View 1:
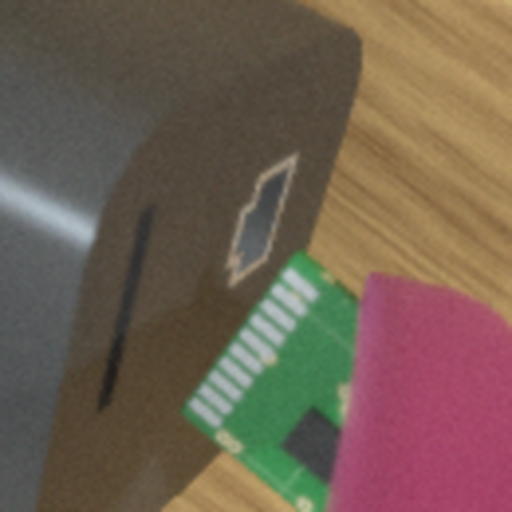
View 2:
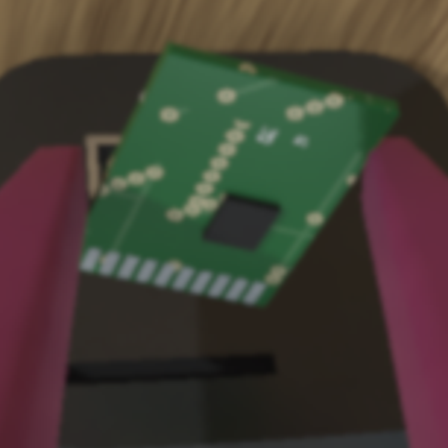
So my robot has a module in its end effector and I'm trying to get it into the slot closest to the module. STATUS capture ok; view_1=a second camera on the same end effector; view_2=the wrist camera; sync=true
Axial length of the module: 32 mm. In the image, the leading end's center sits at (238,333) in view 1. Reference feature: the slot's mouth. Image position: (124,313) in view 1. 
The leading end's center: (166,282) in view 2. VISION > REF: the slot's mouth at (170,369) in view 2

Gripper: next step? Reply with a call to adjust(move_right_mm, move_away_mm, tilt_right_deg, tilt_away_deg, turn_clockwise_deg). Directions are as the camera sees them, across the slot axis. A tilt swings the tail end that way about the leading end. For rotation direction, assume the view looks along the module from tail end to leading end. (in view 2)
adjust(1.5, -4.9, -15, -4, -5)

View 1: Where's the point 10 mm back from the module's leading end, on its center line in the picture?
(317,399)

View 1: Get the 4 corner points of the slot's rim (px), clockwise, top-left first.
(140,211), (157,202), (110,403), (94,416)

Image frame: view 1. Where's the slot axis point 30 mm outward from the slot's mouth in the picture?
(402,458)

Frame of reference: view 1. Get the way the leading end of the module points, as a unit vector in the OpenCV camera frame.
[-0.76, -0.64, -0.05]

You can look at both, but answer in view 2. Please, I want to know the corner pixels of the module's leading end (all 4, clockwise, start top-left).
(65,254), (262,295), (263,307), (64,267)

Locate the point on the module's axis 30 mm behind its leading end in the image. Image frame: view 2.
(277,93)

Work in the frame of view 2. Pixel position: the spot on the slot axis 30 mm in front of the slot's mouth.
(191,201)

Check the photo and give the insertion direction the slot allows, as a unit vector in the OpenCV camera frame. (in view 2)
[-0.15, 0.62, 0.77]

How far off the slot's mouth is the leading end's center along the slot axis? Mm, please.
9.5 mm

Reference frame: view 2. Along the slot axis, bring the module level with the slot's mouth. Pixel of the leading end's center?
(160,329)

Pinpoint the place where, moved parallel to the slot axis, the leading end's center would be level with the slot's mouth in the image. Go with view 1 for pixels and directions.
(154,289)

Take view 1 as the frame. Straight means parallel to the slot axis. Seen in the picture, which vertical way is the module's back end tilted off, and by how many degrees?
Down, 13°

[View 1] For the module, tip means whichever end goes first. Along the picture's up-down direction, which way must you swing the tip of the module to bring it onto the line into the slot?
Downward
